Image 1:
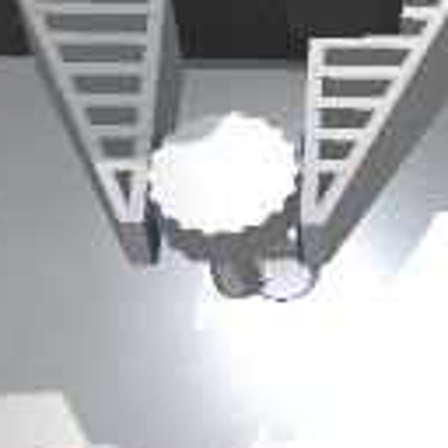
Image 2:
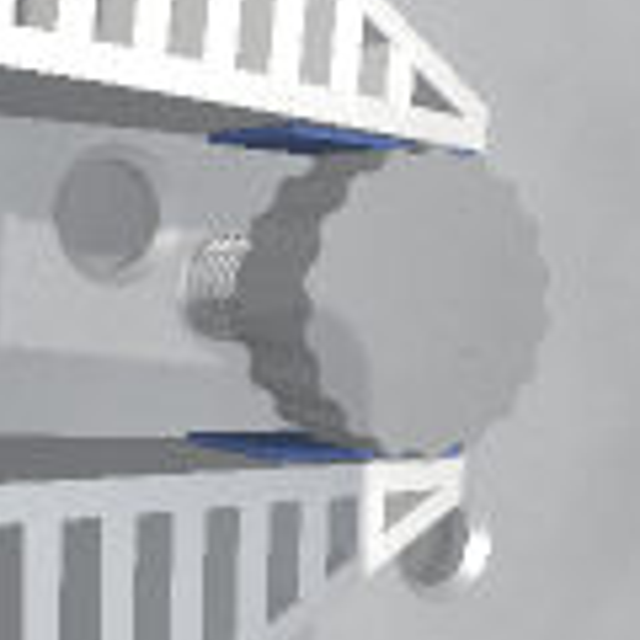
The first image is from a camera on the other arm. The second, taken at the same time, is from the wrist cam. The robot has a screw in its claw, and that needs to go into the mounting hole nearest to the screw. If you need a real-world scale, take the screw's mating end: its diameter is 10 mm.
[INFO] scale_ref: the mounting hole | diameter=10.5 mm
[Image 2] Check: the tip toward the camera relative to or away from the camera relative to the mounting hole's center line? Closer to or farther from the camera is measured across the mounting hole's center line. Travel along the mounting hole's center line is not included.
Away
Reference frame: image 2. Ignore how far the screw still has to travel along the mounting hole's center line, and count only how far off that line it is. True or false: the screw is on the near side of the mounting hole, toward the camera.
False
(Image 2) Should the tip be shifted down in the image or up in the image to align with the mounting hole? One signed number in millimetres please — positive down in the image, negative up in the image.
-6.7
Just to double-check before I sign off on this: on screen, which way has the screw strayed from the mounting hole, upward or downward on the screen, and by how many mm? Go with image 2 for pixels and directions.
Downward, 6.7 mm
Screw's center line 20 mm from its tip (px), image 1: [229, 213]
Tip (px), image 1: [240, 277]
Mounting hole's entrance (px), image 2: [119, 214]
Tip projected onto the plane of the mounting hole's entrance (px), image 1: [244, 302]
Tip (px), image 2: [221, 287]
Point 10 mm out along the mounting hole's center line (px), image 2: [168, 212]
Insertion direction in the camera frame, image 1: [-0.04, 0.59, 0.81]
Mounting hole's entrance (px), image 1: [282, 269]
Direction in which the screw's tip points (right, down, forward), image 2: [-0.71, -0.10, 0.70]
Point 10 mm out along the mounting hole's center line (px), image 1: [279, 238]
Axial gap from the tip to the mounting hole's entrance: 8.4 mm
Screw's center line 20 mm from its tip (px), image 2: [345, 296]
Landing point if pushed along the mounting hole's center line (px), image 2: [178, 284]
